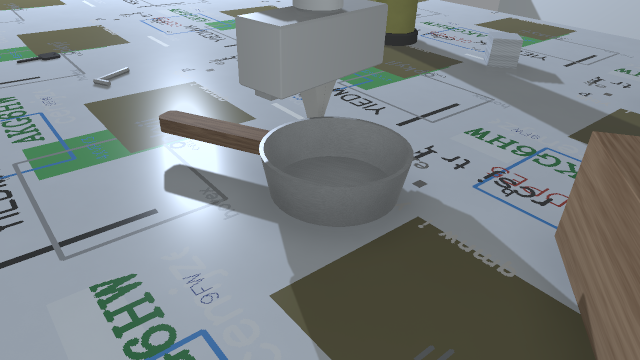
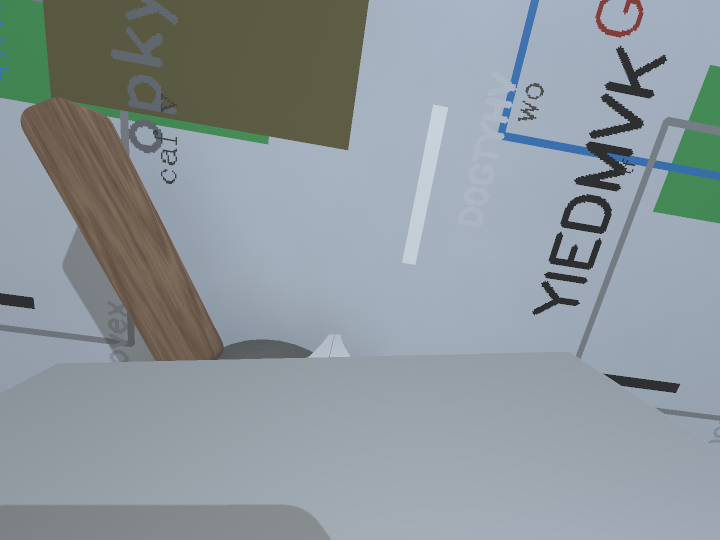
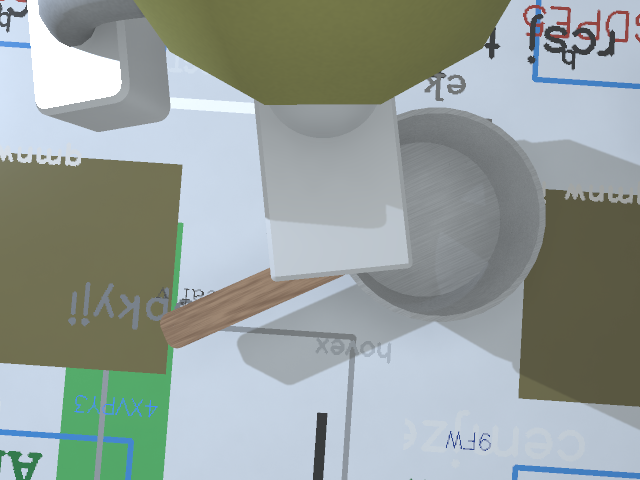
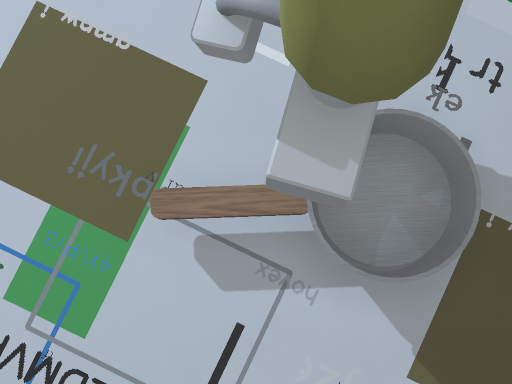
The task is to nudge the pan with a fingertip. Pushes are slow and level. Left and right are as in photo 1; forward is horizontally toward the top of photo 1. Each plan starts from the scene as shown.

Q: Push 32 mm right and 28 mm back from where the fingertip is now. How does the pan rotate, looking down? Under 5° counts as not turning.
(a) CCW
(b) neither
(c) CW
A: c

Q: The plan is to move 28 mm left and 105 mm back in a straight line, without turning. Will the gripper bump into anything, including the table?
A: Yes

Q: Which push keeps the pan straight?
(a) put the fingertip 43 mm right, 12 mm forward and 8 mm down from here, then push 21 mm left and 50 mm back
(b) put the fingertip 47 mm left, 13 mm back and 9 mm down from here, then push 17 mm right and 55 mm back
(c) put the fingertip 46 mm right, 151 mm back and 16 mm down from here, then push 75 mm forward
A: (a)

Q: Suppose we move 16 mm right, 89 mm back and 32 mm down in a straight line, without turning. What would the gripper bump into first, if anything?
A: The pan

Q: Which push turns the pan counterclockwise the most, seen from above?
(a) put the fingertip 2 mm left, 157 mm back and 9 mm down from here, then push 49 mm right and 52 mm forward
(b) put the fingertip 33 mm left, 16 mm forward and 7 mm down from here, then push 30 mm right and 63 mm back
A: (a)
